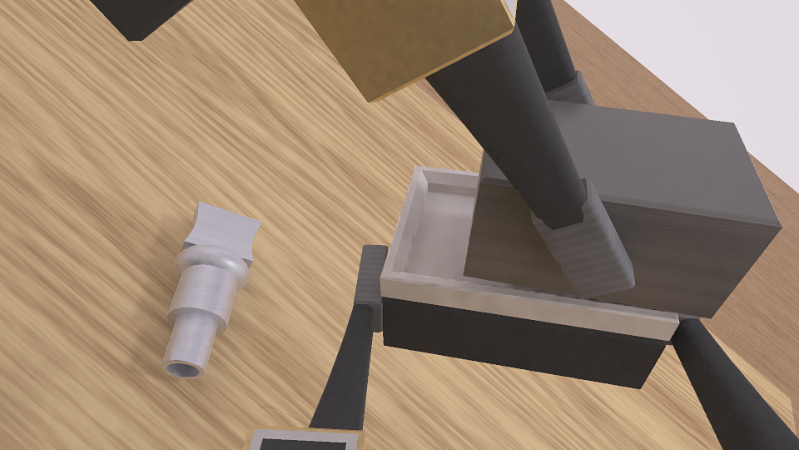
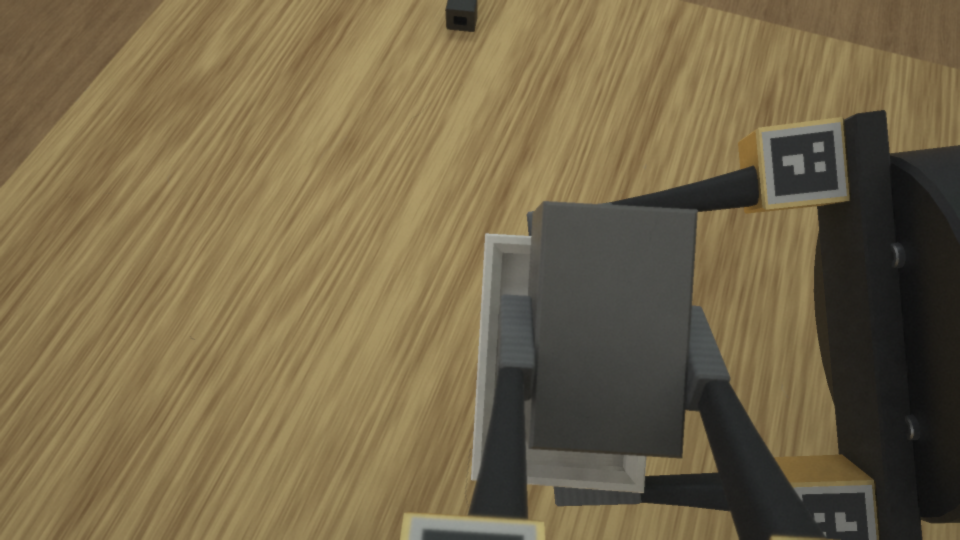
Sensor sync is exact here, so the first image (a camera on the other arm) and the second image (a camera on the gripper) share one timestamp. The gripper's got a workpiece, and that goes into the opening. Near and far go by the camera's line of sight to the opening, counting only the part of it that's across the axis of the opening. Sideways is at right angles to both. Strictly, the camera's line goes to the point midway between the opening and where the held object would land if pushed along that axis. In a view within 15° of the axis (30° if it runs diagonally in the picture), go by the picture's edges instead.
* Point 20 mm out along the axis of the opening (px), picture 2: (576, 386)

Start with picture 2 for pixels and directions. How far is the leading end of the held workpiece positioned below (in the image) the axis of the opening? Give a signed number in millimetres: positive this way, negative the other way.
-9.9

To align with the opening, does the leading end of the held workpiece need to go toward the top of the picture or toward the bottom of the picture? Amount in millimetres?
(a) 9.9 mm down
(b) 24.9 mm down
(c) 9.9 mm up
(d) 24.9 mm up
a
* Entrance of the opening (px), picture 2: (565, 364)
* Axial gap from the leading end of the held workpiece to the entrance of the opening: 1.4 mm
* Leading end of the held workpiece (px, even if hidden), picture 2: (589, 318)
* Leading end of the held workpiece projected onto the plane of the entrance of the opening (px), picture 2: (588, 318)
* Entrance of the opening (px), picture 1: (525, 230)

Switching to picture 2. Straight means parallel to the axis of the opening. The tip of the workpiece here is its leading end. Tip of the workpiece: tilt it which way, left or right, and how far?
2° to the right

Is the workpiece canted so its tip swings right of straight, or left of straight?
Left
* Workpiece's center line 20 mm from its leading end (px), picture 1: (611, 165)
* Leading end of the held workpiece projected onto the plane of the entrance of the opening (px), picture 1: (577, 251)
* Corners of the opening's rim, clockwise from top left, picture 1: (428, 175), (632, 199), (653, 301), (403, 265)
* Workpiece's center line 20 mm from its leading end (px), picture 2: (609, 328)

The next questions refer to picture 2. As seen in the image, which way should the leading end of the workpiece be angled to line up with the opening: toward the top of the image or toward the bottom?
top

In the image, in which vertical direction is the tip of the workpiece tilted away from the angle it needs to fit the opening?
Down
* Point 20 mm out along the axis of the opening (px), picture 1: (542, 148)
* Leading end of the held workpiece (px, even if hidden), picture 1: (578, 246)

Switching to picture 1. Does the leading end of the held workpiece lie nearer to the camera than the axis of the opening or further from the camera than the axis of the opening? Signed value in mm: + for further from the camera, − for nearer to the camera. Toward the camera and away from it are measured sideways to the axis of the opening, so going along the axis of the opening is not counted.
-2.4

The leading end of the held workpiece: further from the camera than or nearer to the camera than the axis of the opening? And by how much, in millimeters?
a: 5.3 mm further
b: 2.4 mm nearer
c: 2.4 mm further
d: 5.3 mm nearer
b
